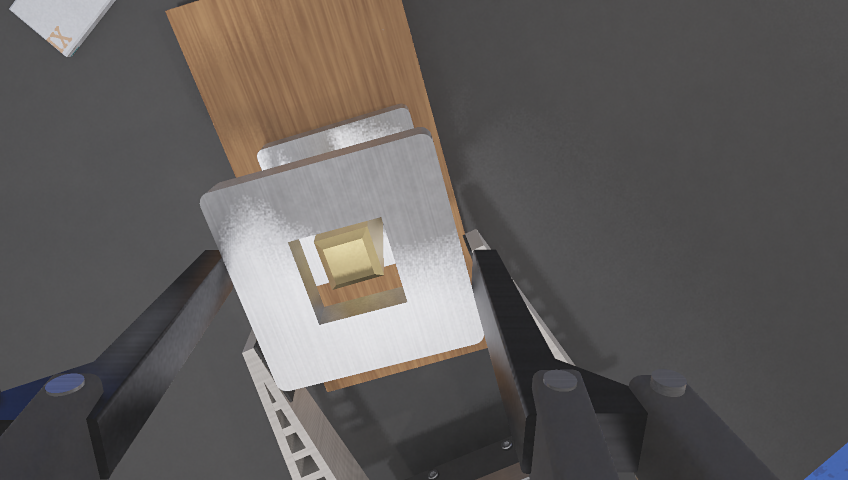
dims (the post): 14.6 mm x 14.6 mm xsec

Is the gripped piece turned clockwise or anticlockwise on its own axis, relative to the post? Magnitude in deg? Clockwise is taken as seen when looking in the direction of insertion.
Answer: 1° clockwise
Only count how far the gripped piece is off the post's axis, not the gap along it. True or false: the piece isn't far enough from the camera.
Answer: True
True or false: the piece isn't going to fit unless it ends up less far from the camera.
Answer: False
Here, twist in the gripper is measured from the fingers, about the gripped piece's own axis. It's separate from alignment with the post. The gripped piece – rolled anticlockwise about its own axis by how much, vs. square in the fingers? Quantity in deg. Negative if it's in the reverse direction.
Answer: 16
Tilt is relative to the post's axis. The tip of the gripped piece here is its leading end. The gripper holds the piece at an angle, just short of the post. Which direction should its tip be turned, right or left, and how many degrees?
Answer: Left, 2 degrees
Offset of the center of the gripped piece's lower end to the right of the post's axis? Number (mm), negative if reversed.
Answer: 0.7
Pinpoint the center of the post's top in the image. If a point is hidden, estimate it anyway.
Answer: (349, 262)
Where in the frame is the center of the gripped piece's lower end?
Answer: (352, 257)
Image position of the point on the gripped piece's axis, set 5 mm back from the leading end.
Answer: (350, 265)
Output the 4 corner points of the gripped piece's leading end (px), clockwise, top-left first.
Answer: (209, 184), (428, 123), (480, 322), (287, 371)
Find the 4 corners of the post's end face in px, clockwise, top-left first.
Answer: (322, 249), (362, 238), (374, 274), (336, 285)
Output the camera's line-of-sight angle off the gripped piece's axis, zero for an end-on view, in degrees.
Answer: 22
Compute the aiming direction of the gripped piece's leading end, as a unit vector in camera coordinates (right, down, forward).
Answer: [-0.03, -0.35, 0.94]
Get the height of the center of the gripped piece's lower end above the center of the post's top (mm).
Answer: 9.6
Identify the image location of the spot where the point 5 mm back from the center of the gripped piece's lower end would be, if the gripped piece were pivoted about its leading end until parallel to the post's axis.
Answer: (351, 265)
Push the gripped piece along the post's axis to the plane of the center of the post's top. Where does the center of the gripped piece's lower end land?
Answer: (354, 242)
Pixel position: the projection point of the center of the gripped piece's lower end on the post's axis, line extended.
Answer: (347, 278)
